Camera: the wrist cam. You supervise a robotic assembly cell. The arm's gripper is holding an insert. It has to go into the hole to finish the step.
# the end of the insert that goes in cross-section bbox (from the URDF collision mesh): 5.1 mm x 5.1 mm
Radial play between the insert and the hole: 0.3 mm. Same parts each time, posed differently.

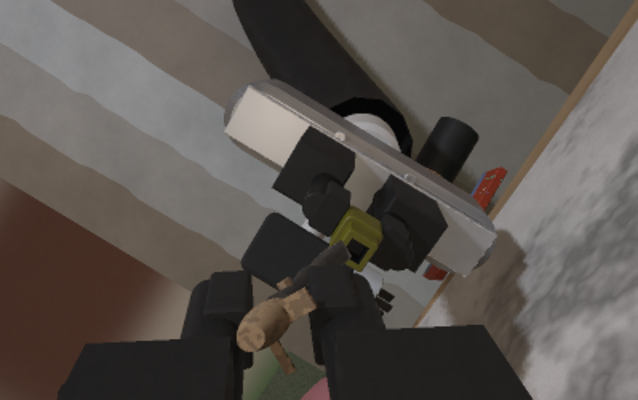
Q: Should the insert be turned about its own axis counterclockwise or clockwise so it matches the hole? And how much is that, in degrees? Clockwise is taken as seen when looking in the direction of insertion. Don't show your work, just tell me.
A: 26° counterclockwise
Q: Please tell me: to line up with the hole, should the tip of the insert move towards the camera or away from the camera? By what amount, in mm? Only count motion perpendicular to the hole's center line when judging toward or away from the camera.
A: 1.9 mm away
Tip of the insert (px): [338, 252]
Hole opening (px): [355, 251]

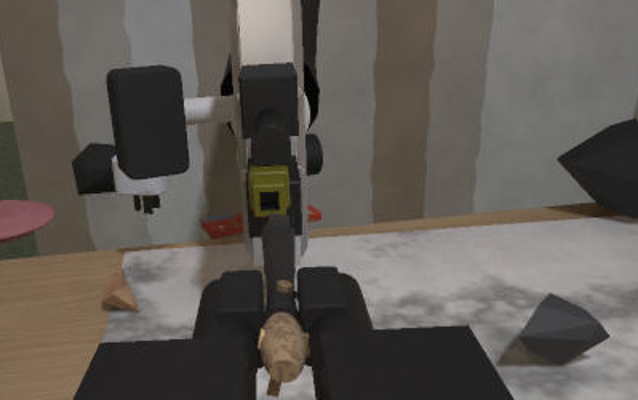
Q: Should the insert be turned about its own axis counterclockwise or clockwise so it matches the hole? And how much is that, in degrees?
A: 15° counterclockwise
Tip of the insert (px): [277, 222]
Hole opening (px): [269, 201]

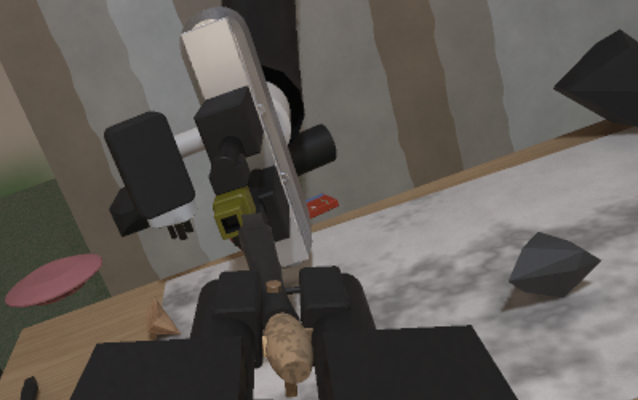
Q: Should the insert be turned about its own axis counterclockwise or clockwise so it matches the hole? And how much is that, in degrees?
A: 16° counterclockwise
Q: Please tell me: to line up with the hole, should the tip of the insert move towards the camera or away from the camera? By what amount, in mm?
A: 17.6 mm away
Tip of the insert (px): [251, 222]
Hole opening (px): [231, 224]

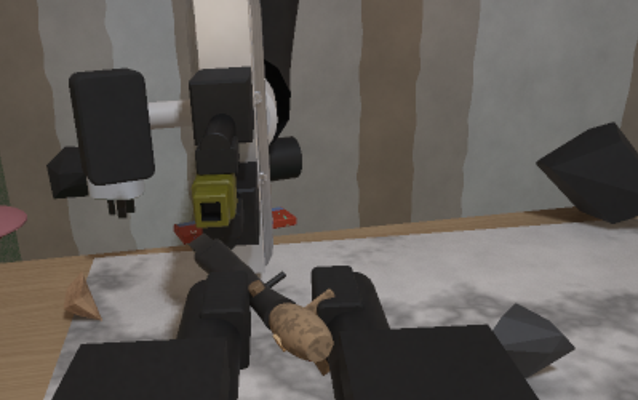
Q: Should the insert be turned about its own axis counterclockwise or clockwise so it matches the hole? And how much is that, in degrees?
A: 27° clockwise
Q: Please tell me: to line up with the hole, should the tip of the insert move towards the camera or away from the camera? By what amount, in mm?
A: 4.8 mm towards
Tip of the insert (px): [200, 245]
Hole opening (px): [210, 211]

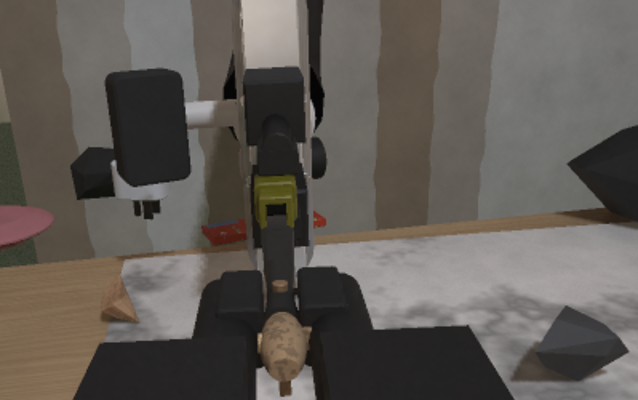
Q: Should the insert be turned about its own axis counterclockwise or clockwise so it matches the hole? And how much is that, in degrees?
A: 0°
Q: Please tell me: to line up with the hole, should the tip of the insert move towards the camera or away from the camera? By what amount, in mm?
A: 0.0 mm
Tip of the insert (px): [276, 224]
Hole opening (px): [276, 213]

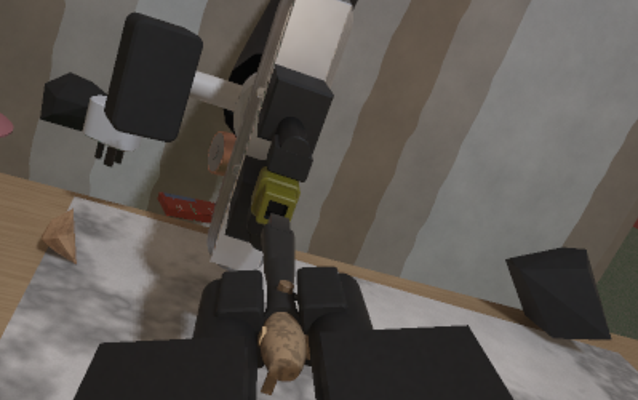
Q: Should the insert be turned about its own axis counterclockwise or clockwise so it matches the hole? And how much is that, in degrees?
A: 0°
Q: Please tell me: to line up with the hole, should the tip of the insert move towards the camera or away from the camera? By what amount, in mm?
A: 0.2 mm away
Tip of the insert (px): [277, 224]
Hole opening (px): [276, 212]

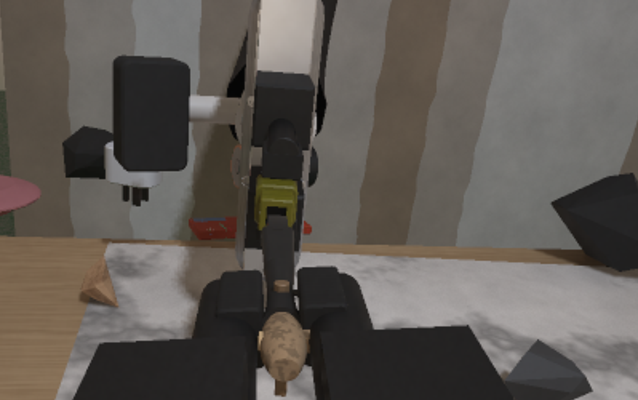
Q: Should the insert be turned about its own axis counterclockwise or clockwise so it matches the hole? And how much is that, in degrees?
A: 2° clockwise
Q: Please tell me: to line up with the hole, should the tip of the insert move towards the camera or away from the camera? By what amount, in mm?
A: 1.5 mm away
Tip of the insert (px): [276, 224]
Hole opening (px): [276, 216]

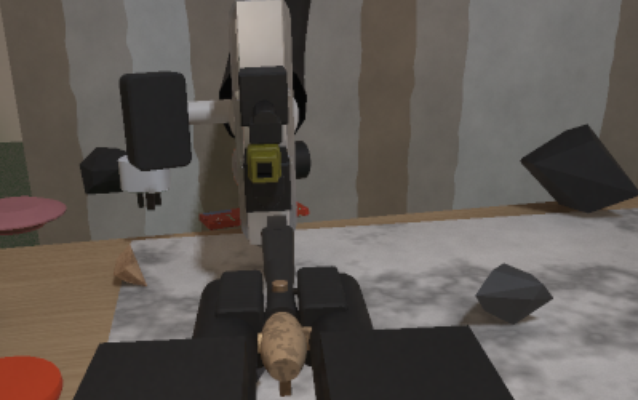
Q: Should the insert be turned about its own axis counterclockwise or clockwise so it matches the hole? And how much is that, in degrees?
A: 1° clockwise
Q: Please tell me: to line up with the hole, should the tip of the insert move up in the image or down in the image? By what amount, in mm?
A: 0.6 mm up
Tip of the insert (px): [276, 224]
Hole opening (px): [264, 170]
